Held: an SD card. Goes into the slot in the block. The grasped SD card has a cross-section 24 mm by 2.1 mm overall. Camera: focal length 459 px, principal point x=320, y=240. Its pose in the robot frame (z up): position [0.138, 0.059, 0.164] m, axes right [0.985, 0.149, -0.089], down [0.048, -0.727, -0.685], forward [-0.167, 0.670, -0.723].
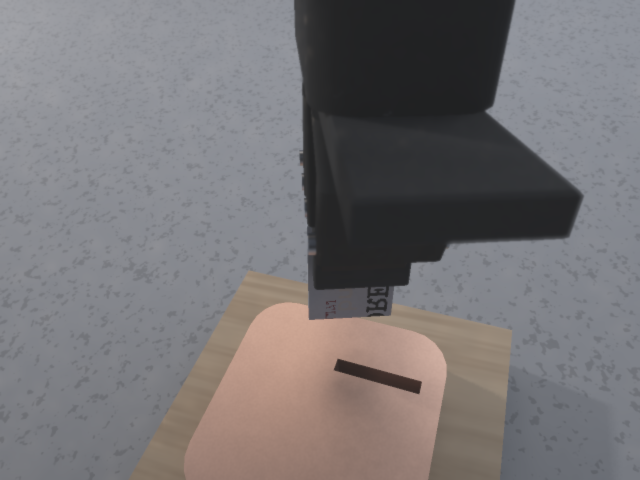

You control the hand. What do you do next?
Tilt the SD card's upper end 4.6° to the left and 13.3° nearer to the camera, pivoting on its leading end. Turn it 24.4° clockwise, as seen from its upper end. Move the SD card 7.4 mm to the right and 11.2 mm nearer to the camera. Then slide it straight in.

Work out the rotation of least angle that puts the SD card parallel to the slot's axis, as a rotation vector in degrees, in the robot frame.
[14, -3, 0]

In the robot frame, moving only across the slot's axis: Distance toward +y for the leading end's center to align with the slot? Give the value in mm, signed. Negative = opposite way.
-10.3

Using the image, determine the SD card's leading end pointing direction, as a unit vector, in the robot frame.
[-0.05, -0.24, -0.97]

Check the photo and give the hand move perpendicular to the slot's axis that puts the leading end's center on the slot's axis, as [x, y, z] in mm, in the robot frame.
[8.7, -10.3, 0.0]

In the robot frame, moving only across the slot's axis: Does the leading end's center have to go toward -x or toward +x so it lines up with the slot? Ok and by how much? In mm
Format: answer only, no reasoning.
+x, 8.7 mm

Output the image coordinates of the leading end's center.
x=349, y=315

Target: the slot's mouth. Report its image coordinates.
x=377, y=375

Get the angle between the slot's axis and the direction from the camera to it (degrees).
26.8°

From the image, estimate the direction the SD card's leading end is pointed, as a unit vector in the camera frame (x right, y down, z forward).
[0.00, 0.83, 0.55]

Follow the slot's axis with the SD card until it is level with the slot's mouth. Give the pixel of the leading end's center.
x=351, y=343

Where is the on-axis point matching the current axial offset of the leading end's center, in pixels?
x=377, y=349

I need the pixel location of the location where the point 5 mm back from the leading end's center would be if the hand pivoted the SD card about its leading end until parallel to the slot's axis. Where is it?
x=348, y=305

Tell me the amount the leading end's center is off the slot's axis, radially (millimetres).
13.4 mm
